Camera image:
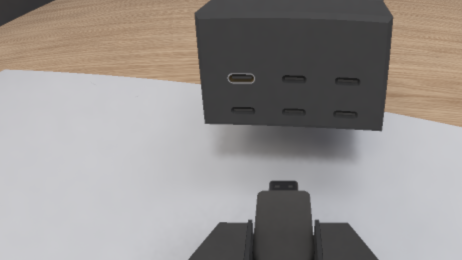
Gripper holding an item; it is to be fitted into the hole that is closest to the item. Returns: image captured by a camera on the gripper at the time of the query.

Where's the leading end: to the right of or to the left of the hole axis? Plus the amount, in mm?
0 mm
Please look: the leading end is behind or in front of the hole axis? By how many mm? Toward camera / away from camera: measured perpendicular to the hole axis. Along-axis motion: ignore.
Behind, 2 mm
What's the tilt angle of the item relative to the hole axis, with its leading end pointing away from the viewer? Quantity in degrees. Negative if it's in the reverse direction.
2
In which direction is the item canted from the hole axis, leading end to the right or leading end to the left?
Left
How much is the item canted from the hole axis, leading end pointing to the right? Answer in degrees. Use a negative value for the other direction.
-5
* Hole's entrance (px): (293, 112)
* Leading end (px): (283, 183)
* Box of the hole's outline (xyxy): [281, 108, 306, 116]
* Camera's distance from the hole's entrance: 15.8 cm
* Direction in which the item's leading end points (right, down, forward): [0.03, -0.58, 0.81]
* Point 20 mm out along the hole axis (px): (289, 139)
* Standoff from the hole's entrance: 41 mm
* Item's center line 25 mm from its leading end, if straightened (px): (273, 243)
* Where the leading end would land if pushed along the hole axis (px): (293, 118)
